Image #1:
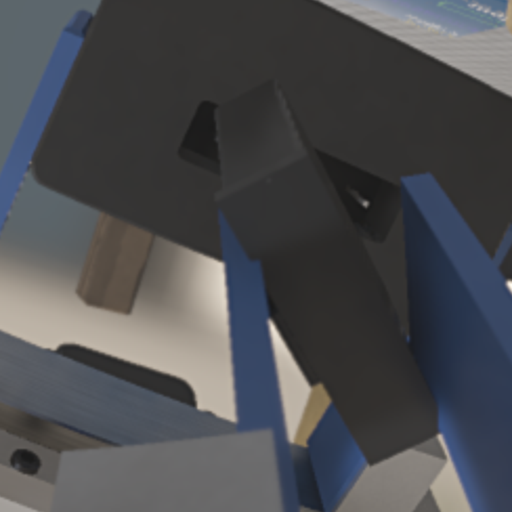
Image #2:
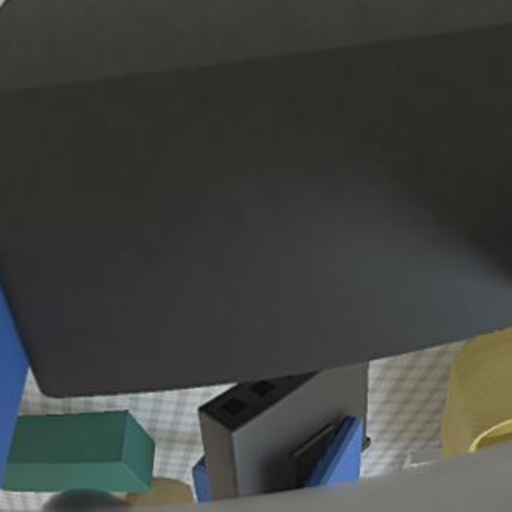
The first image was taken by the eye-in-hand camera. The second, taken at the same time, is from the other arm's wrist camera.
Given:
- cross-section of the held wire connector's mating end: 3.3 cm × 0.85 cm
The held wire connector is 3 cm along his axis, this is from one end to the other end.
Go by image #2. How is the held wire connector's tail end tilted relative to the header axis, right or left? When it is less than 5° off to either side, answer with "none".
none
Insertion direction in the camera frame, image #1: [-0.04, -0.10, 0.99]
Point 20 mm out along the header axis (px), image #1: (327, 209)
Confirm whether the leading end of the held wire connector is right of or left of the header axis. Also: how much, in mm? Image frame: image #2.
Right, 1.7 mm
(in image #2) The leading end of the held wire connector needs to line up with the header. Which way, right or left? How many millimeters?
Left, 1.7 mm
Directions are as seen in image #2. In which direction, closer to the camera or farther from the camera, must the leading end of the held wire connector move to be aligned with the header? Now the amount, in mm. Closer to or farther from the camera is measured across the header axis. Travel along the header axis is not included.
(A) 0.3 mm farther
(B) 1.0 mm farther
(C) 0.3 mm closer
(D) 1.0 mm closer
B
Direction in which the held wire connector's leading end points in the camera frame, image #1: [0.03, -0.25, 0.97]
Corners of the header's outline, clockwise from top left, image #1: (202, 97), (409, 190), (382, 245), (174, 156)
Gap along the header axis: 15.7 mm
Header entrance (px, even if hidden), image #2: (276, 299)
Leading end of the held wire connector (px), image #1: (304, 204)
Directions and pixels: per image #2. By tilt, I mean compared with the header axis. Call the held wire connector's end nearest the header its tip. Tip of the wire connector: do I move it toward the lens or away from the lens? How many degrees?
Toward the lens, 10°
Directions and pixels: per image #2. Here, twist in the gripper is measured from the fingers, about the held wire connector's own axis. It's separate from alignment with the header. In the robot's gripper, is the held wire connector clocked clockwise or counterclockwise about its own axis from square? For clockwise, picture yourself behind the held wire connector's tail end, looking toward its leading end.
Counterclockwise
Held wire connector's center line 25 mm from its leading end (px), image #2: (293, 467)
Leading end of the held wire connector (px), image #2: (289, 370)
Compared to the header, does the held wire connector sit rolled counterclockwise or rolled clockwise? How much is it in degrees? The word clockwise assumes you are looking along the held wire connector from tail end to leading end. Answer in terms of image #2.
Clockwise, 36°
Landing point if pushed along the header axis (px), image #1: (282, 178)
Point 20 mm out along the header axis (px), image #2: (279, 382)
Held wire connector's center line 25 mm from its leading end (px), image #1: (336, 303)
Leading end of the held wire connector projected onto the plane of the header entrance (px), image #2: (287, 303)
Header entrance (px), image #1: (295, 174)
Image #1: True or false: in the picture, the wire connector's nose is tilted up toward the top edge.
True
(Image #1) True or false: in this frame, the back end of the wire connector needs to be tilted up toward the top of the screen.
True
